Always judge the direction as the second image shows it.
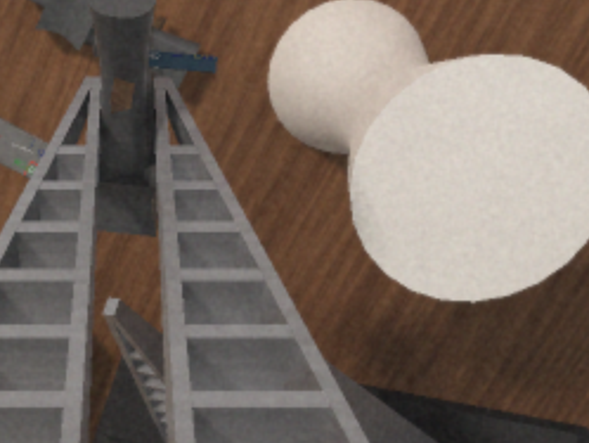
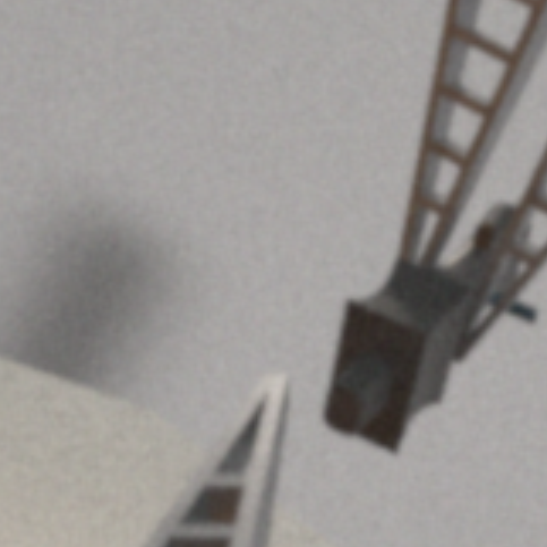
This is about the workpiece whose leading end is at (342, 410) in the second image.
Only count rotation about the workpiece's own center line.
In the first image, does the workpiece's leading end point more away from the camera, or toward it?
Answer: Away
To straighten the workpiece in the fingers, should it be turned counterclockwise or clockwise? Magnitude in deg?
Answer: 6.8° clockwise
